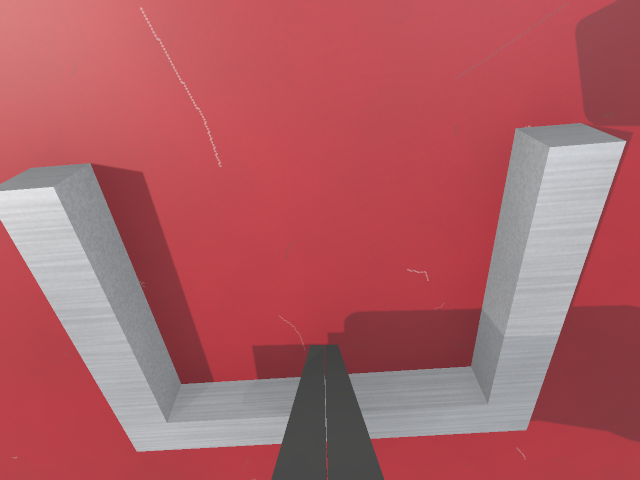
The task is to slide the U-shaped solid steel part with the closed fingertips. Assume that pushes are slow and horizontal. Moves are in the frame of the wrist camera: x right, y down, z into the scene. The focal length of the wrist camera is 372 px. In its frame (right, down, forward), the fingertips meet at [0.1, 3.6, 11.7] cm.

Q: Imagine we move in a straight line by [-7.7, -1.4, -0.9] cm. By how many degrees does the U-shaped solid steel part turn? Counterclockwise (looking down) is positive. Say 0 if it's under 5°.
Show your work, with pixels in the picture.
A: The push goes from [324, 353] to [58, 313].
In the picture, it goes mostly left.
The center of mass is at [320, 353].
The push's line passes through the center of mass.
Pushing left, through the center of mass, slides it with almost no turn.
Answer: 0
